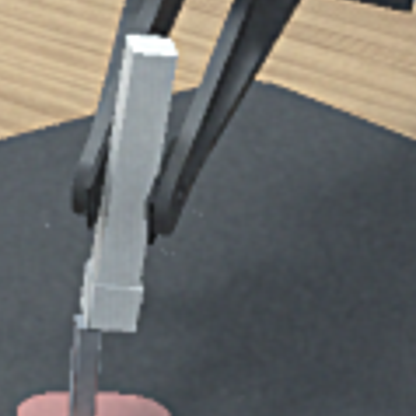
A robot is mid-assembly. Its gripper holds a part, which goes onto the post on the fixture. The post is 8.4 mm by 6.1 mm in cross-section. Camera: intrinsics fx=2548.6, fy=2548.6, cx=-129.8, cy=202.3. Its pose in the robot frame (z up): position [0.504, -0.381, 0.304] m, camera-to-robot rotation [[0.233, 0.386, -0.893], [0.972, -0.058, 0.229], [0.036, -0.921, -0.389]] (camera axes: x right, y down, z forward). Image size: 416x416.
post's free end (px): (88, 322)
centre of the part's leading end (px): (107, 317)
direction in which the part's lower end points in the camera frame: [-0.11, 0.91, 0.41]
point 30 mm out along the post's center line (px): (97, 210)
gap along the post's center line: 0.7 mm
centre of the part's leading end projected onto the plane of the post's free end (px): (107, 319)
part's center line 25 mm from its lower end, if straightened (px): (115, 224)

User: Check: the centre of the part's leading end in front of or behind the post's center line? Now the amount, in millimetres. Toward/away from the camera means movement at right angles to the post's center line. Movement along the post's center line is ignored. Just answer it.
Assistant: behind, 2.2 mm

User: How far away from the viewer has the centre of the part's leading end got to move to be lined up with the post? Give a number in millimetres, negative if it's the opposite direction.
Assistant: -2.2

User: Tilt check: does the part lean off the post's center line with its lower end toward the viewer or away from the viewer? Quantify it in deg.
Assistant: away, 1°

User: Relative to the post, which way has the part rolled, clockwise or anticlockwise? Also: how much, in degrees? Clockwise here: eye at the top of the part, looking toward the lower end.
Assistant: Unclear from this view: somewhere between 17° clockwise and 11° anticlockwise. I'd look again from closer, or from another side.

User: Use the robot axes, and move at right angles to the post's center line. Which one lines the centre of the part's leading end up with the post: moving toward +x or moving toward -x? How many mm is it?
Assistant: +x, 0.5 mm

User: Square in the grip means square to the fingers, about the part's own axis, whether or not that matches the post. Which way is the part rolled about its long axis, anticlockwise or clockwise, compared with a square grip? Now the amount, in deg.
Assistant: Hard to tell from this view: probably between 14° anticlockwise and 42° anticlockwise. A closer look or another angle would help.

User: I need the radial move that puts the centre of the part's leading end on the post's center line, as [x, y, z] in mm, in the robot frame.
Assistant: [0.5, -5.1, 0.0]

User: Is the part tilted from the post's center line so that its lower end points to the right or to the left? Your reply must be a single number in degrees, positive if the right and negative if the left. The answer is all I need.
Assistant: -4

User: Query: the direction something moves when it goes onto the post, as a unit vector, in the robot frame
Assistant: [0.00, 0.00, -1.00]

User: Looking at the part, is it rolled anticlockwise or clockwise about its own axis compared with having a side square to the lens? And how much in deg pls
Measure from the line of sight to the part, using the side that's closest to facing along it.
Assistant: Hard to tell from this view: probably between 5° clockwise and 23° anticlockwise. I'd look again from closer, or from another side.
